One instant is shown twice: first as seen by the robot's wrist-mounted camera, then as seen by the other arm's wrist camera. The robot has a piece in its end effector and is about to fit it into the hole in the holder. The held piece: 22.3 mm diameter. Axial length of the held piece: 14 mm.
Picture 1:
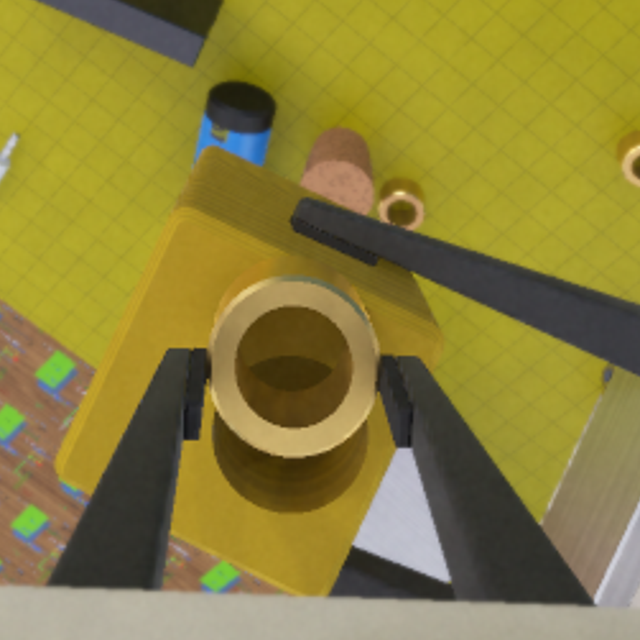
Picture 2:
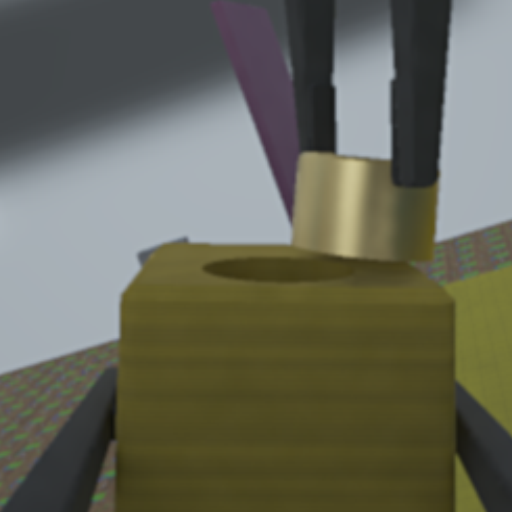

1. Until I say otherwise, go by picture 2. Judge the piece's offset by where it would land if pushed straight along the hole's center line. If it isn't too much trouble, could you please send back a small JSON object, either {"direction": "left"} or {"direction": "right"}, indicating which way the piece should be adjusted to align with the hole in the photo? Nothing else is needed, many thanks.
{"direction": "left"}

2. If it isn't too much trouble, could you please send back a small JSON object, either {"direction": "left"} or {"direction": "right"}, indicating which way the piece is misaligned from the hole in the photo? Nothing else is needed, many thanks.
{"direction": "right"}

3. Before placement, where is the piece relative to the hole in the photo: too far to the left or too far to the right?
It's too far to the right.

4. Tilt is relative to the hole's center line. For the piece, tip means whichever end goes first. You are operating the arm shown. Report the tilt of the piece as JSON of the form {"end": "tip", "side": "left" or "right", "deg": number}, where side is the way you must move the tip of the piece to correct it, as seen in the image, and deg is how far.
{"end": "tip", "side": "right", "deg": 5}

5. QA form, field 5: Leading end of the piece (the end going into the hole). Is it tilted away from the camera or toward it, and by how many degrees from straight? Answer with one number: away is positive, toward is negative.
-3°

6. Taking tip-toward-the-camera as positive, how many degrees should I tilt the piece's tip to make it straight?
-3 degrees

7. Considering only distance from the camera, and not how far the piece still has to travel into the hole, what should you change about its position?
Move it closer to the camera
